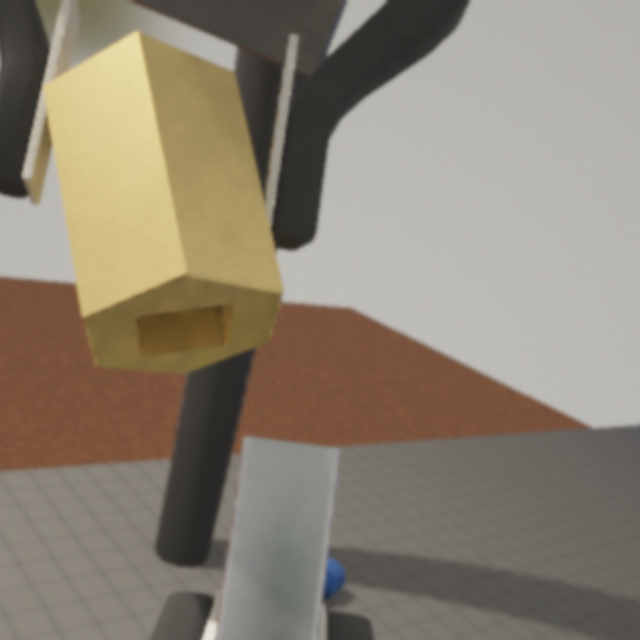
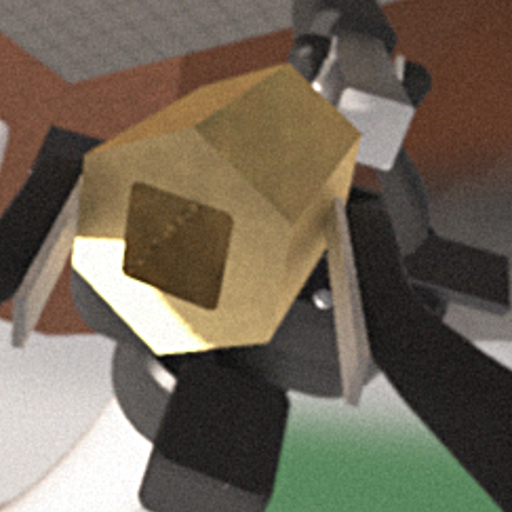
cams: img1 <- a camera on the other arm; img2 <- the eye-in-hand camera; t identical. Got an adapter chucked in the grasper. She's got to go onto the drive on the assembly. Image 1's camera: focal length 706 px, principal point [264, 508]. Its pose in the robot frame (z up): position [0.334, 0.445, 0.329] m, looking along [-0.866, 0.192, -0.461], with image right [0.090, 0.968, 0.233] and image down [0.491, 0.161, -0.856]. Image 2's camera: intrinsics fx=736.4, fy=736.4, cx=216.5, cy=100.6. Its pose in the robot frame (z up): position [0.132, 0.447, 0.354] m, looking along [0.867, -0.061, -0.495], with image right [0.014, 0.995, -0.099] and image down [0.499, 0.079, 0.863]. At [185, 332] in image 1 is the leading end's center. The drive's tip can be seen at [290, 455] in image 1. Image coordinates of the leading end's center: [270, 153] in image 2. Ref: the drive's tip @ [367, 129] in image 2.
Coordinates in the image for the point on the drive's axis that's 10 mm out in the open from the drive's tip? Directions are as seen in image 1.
[299, 387]
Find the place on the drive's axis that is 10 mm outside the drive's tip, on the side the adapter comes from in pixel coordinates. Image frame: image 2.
[374, 154]
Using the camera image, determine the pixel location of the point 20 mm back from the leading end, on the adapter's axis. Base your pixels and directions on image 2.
[221, 201]
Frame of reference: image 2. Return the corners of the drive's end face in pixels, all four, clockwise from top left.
[345, 87], [415, 107], [389, 171], [321, 151]
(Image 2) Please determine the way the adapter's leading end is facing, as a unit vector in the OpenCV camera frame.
[0.39, -0.25, 0.88]
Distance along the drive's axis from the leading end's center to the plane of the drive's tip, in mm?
14.9 mm
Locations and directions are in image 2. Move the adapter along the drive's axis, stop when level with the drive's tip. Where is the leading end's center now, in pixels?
[271, 117]
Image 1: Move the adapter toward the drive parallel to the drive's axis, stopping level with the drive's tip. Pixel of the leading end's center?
[168, 433]
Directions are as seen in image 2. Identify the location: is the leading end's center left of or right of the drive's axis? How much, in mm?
16.3 mm left
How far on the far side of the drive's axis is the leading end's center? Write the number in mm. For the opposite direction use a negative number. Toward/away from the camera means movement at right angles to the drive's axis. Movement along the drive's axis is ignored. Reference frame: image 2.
-4.7
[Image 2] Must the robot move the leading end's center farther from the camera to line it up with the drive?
Yes
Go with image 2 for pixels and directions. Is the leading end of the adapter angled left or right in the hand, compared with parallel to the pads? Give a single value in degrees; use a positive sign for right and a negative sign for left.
19
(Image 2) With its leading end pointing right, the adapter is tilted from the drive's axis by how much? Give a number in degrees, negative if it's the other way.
18
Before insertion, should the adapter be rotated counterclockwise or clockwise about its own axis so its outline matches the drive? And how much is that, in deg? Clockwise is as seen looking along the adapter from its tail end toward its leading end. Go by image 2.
7 degrees clockwise
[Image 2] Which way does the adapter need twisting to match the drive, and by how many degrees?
Clockwise, 7°
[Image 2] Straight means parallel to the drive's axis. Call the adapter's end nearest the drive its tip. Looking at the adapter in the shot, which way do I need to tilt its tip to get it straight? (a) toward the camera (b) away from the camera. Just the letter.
a
